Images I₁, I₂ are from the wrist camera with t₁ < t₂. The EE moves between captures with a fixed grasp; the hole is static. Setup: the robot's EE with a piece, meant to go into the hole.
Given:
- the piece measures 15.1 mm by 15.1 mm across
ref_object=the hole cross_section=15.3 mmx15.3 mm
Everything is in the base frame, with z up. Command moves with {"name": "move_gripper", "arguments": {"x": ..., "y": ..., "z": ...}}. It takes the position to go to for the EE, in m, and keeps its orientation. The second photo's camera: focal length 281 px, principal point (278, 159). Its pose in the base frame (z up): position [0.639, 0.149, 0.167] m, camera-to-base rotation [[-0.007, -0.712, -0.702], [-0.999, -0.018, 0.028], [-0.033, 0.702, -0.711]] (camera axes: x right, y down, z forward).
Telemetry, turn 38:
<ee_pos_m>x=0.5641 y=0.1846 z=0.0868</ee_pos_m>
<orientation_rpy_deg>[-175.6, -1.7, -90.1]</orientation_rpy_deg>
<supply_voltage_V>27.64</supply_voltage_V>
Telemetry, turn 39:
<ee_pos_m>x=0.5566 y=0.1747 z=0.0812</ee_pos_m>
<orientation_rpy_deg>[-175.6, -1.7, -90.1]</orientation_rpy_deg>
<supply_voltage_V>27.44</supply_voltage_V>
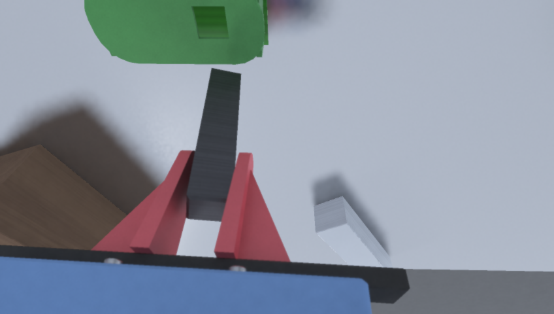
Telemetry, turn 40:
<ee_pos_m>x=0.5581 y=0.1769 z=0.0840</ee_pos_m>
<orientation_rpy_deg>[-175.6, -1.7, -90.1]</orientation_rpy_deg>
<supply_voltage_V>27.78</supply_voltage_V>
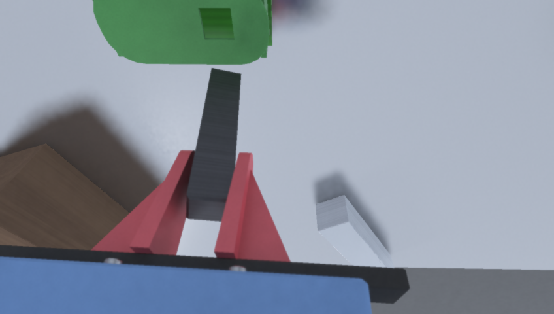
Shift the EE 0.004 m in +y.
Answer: {"name": "move_gripper", "arguments": {"x": 0.5581, "y": 0.1809, "z": 0.0840}}
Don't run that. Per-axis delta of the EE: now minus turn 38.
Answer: x=-0.0060 y=-0.0077 z=-0.0028
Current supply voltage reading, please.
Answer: 27.78 V
